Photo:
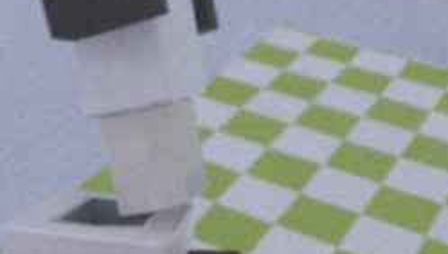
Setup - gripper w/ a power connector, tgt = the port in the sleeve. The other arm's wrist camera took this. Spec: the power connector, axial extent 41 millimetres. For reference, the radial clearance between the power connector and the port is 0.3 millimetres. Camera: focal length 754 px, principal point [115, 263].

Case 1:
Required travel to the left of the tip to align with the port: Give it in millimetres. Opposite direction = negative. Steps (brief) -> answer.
Tip at [169, 199], port at [109, 212]
Gap along the axis ≈ 1.7 mm
Pushed straight in, it lands at [168, 210]
Its miss has a component of 58.8 px to the right
Scale that way ≈ 6.67 px/mm
Offset = 58.8 / 6.67 = 8.8 mm
Answer: 8.8
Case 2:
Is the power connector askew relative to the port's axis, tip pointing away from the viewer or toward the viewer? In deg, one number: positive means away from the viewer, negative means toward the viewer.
-2
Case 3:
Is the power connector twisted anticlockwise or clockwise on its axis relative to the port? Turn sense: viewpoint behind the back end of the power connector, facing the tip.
clockwise
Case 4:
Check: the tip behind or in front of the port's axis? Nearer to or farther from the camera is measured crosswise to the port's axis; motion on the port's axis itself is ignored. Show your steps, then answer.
Tip at [169, 199], port at [109, 212]
Gap along the axis ≈ 1.7 mm
Pushed straight in, it lands at [168, 210]
Its miss has a component of 5.9 px away from the viewer
Scale that way ≈ 1.27 px/mm
Offset = 5.9 / 1.27 = 4.6 mm
Answer: behind
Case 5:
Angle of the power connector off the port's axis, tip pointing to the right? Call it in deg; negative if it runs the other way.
15
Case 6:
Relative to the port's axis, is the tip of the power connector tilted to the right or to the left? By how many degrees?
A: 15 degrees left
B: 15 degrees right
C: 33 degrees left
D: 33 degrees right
B
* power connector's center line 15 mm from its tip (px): [150, 100]
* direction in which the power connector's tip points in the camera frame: [0.20, 0.96, 0.21]
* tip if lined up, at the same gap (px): [109, 200]
